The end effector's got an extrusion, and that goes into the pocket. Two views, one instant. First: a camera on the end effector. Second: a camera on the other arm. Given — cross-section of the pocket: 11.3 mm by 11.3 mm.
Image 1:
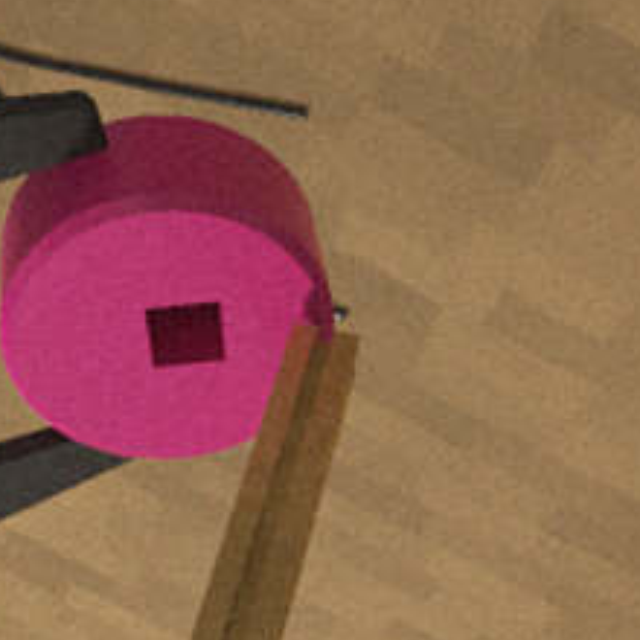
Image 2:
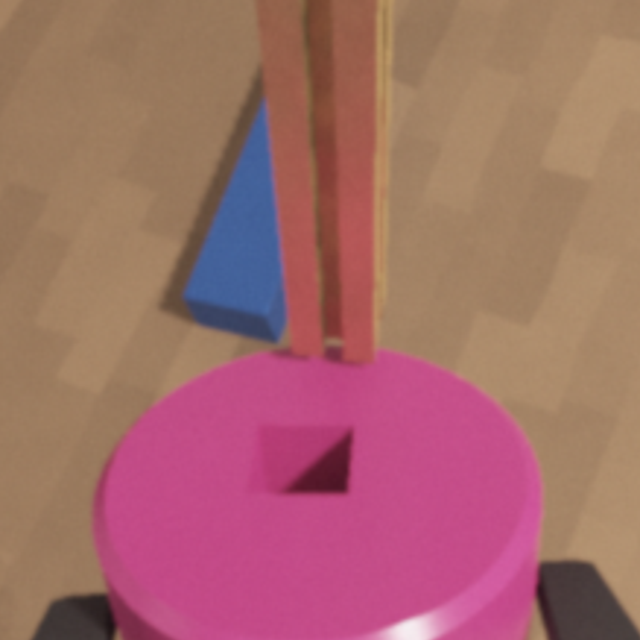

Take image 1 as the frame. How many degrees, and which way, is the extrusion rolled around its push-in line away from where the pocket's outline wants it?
6° clockwise.
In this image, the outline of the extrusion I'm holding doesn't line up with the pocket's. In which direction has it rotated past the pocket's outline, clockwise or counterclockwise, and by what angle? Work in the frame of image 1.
Clockwise, 6°.
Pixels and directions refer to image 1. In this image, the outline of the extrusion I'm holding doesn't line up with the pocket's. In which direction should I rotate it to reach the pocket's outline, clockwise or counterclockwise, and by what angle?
Counterclockwise, 6°.
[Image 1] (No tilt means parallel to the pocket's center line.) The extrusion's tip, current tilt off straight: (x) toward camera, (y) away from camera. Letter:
x
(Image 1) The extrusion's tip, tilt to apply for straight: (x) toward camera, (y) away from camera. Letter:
y
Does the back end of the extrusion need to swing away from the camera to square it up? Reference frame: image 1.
No
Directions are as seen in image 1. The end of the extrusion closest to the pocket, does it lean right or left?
It leans right.
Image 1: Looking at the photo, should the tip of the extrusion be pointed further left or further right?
It should be pointed further left.
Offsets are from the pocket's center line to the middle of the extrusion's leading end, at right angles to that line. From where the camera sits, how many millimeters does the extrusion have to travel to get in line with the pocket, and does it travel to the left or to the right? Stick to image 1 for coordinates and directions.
20 mm, to the left
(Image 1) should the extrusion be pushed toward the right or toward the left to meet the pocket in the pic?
toward the left
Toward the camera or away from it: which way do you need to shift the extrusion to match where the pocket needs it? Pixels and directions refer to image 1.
Toward
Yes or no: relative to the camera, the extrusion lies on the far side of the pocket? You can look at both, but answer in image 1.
Yes
